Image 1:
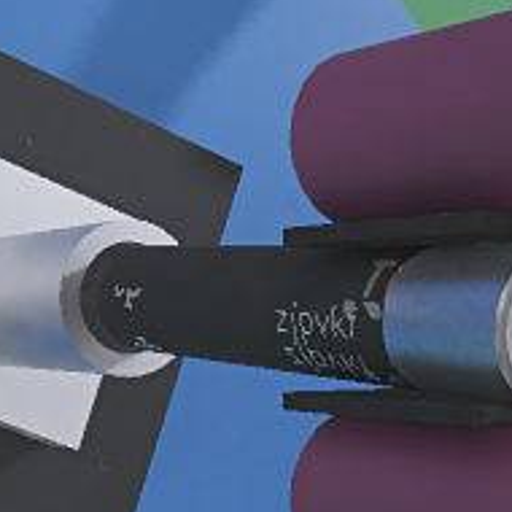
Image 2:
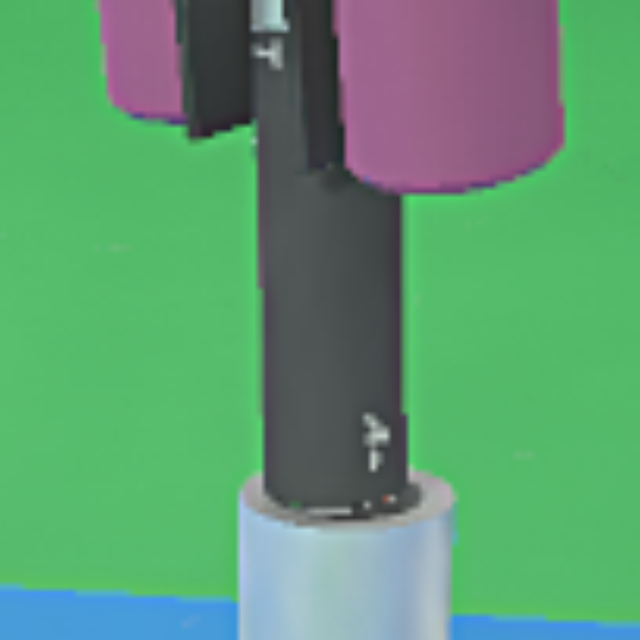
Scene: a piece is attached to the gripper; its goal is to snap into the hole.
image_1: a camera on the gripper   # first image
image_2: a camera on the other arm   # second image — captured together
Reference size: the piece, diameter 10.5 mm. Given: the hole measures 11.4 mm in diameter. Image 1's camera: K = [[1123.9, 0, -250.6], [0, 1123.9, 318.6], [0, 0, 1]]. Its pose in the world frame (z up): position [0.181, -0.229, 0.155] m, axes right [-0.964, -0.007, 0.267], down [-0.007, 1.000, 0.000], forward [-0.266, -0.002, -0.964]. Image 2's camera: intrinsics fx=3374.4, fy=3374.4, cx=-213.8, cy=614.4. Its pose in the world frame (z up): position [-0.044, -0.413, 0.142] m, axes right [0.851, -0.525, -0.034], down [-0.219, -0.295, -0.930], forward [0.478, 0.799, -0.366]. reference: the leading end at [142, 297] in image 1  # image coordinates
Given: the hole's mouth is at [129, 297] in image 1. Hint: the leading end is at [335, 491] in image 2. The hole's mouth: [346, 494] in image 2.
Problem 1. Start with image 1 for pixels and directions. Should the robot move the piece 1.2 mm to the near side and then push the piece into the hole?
No. Tilt the piece's tail end 4° toward the top of the picture, pivoting on its leading end. Then make that move, and guide it straight in.
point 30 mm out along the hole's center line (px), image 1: [367, 290]
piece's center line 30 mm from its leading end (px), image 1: [384, 315]
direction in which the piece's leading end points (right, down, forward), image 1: [-0.27, -0.06, 0.96]
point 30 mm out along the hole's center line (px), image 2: [358, 96]
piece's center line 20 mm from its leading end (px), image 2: [330, 227]
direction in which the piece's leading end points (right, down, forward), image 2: [0.07, 0.95, 0.32]
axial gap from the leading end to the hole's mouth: 0.4 mm
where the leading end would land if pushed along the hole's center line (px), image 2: [335, 497]
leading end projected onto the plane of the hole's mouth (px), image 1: [139, 297]

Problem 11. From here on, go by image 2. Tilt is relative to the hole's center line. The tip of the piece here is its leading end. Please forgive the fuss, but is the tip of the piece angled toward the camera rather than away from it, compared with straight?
Yes
